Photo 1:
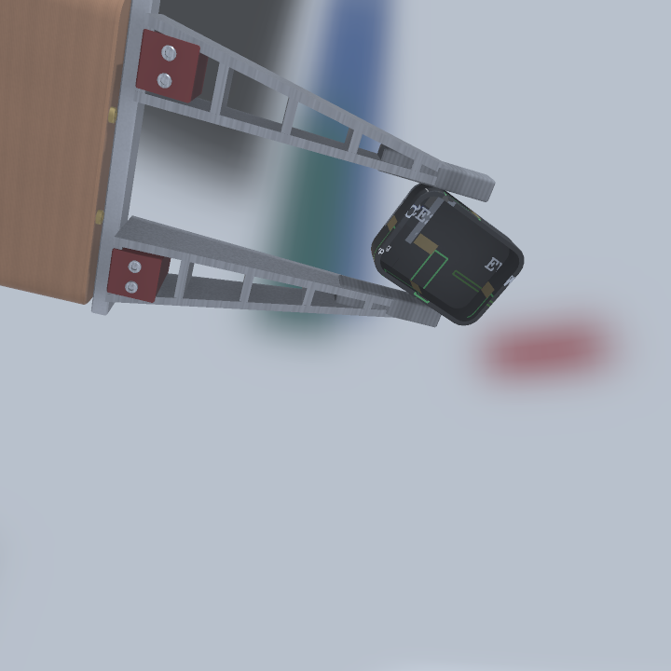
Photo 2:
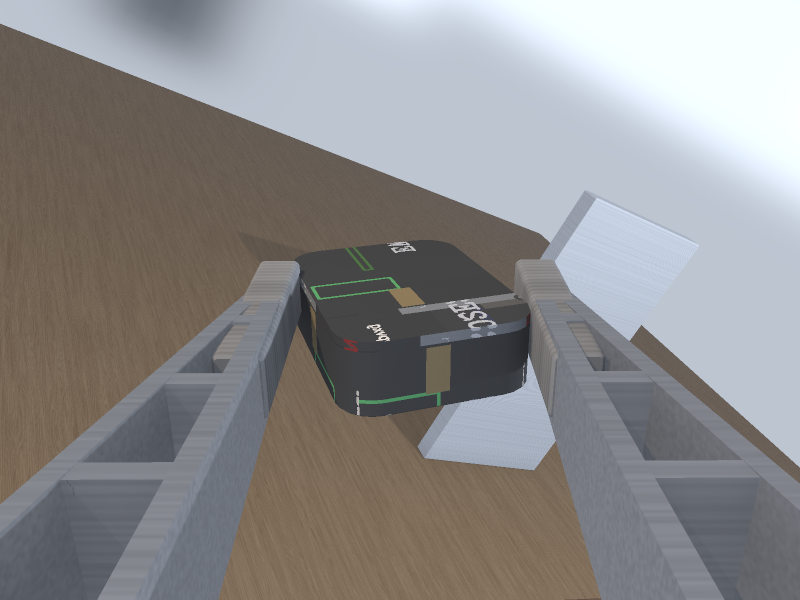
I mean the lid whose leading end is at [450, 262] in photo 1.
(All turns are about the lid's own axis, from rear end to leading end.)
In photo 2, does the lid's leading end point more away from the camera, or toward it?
Away
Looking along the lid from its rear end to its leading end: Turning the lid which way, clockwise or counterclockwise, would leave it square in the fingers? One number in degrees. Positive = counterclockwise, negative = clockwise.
-19
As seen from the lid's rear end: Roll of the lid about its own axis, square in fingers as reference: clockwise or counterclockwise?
Counterclockwise
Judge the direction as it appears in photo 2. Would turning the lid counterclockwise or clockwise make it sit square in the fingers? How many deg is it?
19° clockwise
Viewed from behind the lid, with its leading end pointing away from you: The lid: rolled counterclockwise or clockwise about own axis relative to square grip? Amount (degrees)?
19° counterclockwise
